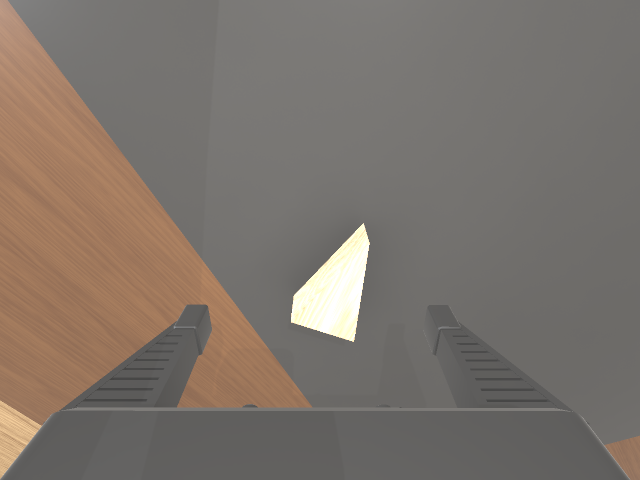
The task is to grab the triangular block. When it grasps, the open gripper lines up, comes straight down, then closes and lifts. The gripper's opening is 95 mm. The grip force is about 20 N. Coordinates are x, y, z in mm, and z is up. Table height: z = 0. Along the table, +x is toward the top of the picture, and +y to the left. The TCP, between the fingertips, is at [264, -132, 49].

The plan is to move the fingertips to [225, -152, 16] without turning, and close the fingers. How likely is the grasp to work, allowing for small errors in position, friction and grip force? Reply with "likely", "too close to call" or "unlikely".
too close to call
